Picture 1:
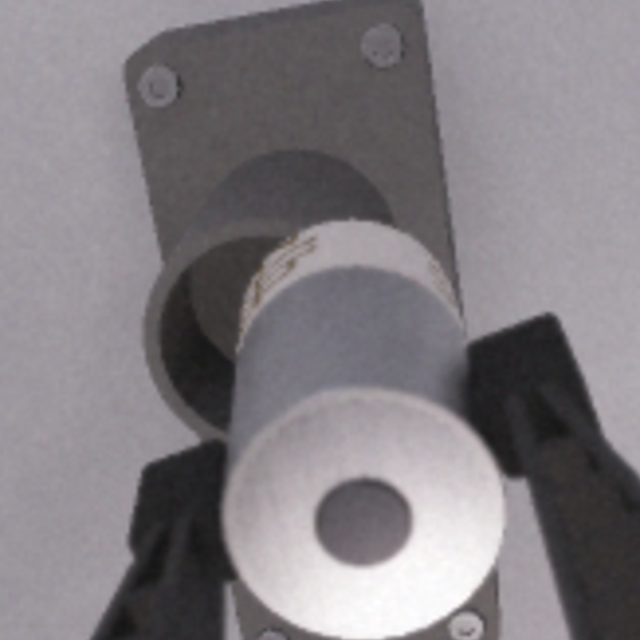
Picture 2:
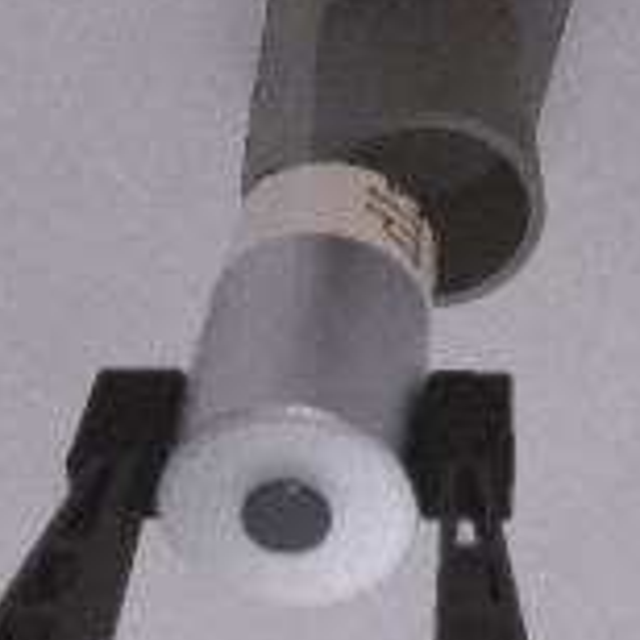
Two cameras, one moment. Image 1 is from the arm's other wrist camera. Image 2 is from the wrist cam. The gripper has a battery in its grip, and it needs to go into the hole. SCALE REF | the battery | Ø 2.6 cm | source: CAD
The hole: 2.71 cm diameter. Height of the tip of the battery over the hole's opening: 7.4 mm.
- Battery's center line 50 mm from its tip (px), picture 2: [287, 514]
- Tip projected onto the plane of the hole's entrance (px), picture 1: [352, 307]
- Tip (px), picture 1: [348, 325]
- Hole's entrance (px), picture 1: [264, 341]
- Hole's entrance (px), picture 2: [426, 215]
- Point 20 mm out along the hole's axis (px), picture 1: [244, 395]
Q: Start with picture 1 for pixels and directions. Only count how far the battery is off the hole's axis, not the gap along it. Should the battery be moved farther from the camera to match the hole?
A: Yes
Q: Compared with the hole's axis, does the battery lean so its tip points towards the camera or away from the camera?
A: Towards
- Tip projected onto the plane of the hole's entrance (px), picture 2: [333, 218]
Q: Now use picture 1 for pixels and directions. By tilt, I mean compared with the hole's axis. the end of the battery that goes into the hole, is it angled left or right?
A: left
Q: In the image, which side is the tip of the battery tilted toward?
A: Left
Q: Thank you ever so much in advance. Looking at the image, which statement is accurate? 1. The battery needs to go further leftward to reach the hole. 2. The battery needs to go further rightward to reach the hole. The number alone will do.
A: 1
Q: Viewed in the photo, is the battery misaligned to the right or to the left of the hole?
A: Right
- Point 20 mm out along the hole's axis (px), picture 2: [430, 310]
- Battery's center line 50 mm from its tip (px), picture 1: [363, 520]
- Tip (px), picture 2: [332, 251]
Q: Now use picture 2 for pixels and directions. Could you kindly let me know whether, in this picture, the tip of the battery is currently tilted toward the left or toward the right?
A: The tip is tilted toward the right.
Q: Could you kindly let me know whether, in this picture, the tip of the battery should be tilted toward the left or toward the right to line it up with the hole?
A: The tip should be tilted toward the left.
